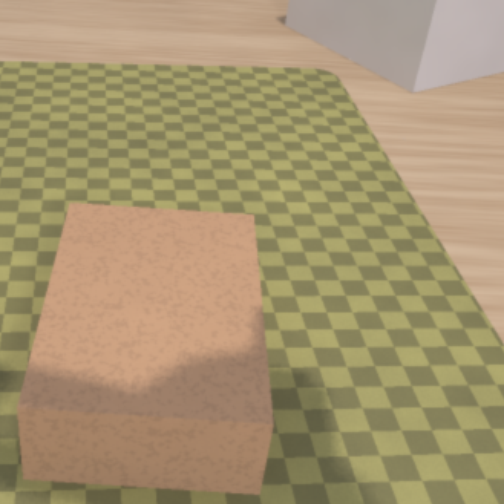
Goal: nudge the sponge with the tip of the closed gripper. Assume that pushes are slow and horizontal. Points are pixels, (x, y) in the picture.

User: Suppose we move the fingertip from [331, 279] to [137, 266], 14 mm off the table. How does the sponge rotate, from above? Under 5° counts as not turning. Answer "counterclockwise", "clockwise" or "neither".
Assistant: counterclockwise
